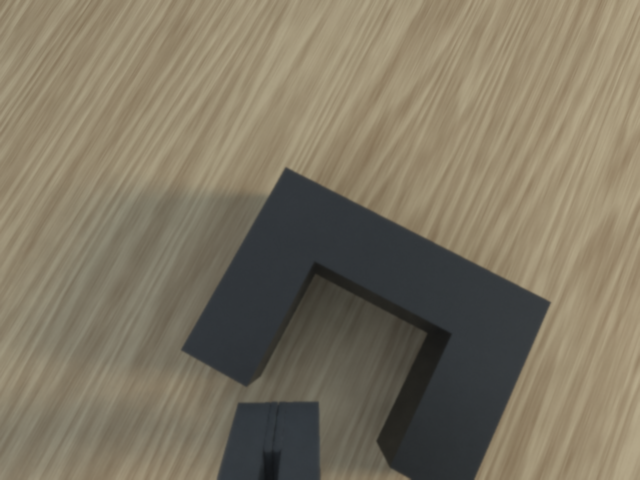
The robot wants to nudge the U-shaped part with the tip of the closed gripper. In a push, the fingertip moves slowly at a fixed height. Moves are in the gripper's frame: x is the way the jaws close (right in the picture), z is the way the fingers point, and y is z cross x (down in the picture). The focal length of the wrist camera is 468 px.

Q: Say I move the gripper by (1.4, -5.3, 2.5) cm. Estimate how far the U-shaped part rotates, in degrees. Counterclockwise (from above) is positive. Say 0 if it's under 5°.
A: -42

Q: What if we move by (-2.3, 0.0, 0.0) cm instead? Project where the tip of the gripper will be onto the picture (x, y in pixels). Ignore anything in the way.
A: (193, 430)

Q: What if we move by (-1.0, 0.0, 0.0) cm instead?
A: (241, 429)
